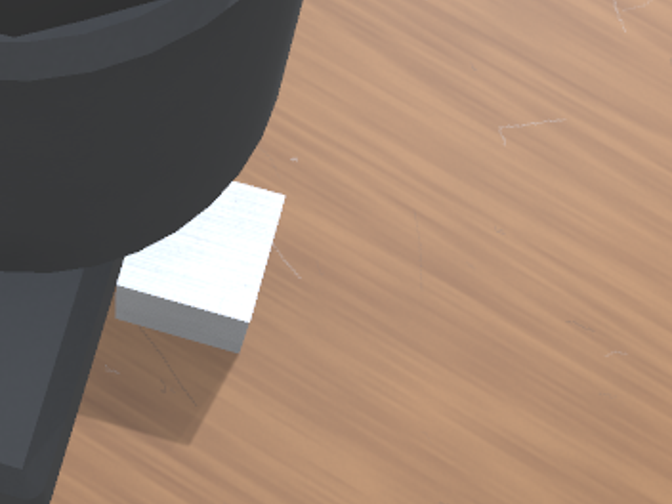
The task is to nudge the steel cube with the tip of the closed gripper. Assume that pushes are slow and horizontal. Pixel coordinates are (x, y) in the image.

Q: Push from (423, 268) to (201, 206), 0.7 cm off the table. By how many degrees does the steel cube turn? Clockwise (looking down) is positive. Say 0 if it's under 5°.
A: -55
